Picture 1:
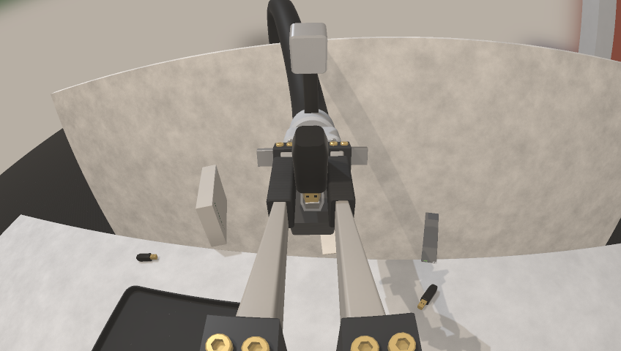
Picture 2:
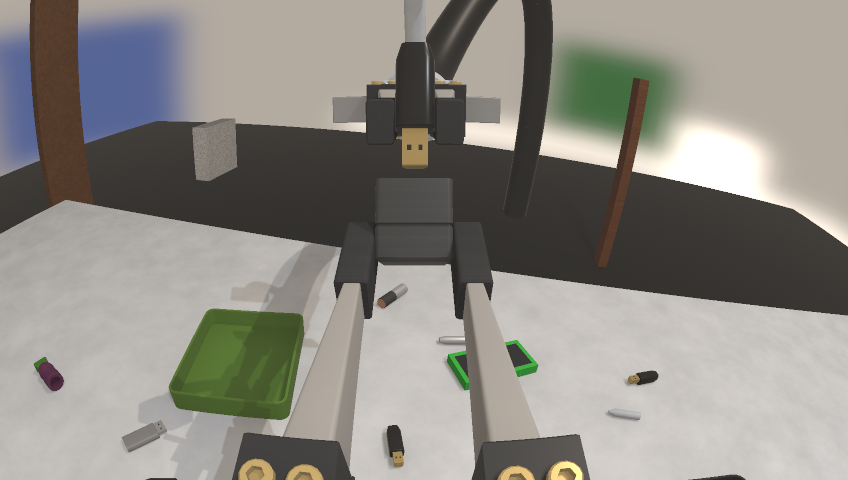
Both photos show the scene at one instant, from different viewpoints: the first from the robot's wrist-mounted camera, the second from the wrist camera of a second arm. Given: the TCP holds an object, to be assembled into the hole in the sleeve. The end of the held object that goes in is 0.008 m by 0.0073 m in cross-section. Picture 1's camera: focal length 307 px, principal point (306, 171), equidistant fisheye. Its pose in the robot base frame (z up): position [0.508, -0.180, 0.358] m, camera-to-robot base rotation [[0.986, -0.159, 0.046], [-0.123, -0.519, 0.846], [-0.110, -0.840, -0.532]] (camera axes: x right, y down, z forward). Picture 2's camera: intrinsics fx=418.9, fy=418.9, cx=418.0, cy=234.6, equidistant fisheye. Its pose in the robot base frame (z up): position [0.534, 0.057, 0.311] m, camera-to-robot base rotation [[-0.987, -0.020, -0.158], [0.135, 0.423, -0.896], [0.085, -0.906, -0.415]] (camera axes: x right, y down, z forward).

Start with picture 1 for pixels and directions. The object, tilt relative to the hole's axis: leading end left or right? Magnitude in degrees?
0°
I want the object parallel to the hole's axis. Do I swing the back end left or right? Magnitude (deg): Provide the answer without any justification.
0°
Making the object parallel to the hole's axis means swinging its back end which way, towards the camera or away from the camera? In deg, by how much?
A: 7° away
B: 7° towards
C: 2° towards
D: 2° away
B
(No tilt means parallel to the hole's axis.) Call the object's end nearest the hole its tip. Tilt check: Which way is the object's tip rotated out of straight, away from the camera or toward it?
The tip is rotated 7° toward the camera.
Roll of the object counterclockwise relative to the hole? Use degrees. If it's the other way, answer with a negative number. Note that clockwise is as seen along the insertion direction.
0
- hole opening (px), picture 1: (312, 200)
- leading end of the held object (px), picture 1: (311, 195)
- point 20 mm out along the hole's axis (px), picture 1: (311, 183)
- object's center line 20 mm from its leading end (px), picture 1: (310, 170)
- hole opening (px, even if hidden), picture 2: (414, 186)
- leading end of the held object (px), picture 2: (414, 167)
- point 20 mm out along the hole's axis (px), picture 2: (414, 127)
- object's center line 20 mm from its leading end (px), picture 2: (415, 106)
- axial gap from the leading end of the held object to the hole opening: 0.64 cm
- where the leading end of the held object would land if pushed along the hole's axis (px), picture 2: (414, 186)
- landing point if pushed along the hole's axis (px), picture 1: (311, 200)
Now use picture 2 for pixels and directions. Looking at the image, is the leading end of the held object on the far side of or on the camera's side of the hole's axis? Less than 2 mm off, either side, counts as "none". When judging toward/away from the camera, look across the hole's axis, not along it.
none
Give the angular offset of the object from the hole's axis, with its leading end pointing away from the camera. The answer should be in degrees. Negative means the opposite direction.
+7
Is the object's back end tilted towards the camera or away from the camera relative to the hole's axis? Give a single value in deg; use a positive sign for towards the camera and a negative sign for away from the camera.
+7
